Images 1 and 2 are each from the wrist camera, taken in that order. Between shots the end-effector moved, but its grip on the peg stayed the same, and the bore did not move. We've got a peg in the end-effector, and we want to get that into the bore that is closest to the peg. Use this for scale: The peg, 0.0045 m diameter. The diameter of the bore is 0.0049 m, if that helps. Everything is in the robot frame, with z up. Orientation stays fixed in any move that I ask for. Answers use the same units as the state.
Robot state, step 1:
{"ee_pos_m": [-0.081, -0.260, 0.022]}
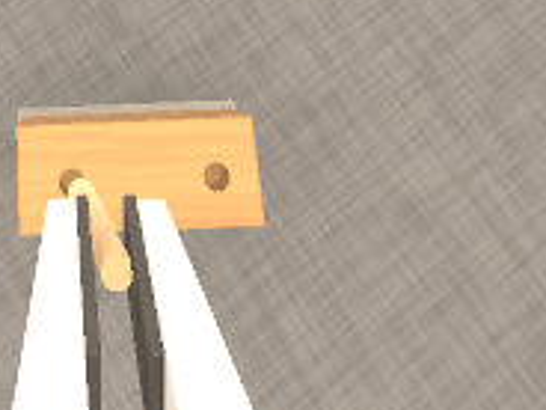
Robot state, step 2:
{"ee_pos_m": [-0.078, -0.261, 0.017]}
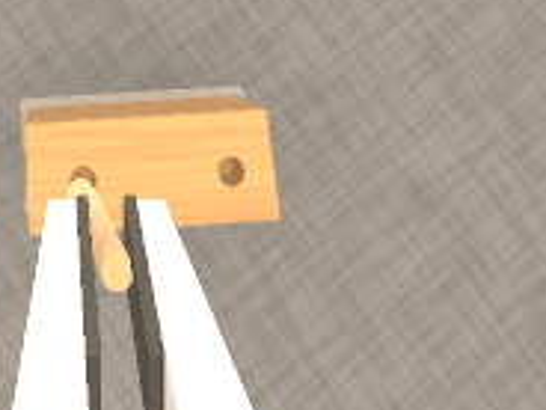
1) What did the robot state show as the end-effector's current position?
[-0.078, -0.261, 0.017]
